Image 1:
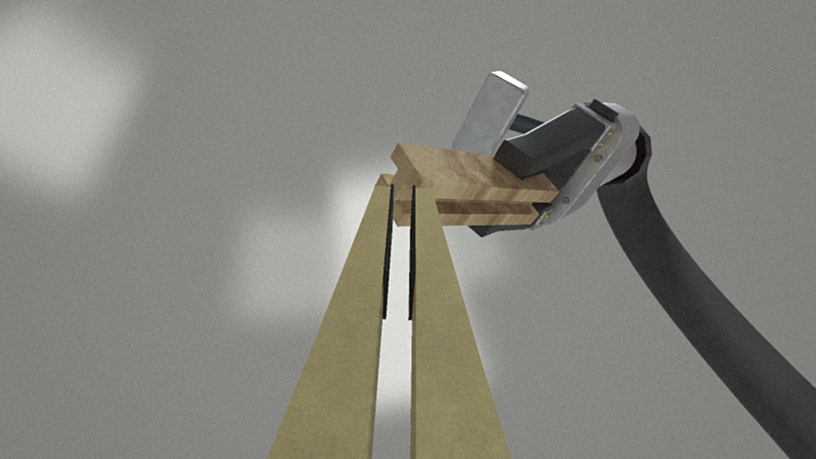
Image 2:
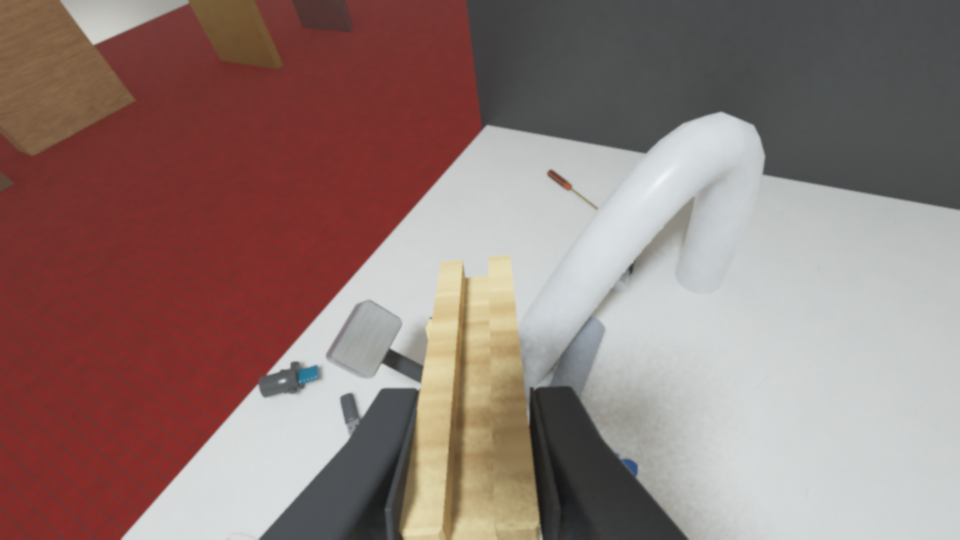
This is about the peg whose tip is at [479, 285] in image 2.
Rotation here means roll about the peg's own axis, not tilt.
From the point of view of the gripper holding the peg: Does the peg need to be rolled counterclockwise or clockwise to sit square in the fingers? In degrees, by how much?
Clockwise, 5.7°
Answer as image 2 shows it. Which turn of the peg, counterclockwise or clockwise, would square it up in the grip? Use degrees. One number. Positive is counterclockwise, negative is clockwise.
-5.7
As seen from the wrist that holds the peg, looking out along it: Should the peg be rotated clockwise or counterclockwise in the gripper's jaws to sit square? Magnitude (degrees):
Clockwise, 5.7°
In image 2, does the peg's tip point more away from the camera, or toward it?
Away
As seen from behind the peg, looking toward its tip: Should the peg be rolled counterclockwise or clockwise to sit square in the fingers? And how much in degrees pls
Clockwise, 5.7°
